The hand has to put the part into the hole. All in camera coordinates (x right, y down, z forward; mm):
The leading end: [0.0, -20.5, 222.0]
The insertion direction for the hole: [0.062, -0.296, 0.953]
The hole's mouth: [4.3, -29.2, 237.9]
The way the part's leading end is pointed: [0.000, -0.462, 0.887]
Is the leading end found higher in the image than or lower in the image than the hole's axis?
Lower
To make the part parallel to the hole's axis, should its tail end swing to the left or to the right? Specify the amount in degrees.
3° left
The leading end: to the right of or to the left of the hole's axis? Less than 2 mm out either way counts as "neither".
Left
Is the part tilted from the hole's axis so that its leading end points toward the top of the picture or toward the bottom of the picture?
Up
